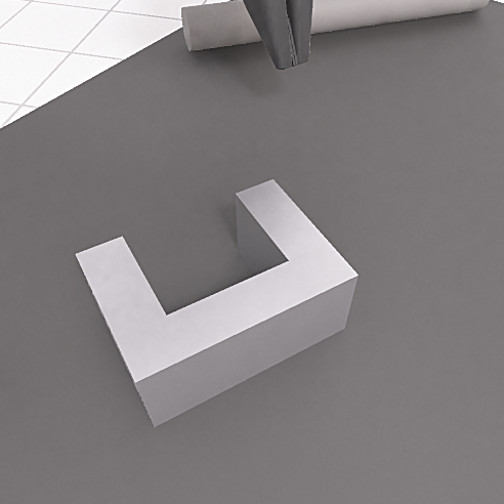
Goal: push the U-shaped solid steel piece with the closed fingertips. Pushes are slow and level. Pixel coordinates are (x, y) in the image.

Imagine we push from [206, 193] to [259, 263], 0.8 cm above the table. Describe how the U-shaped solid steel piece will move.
It slides, and turns clockwise by about 15° (seen from above).
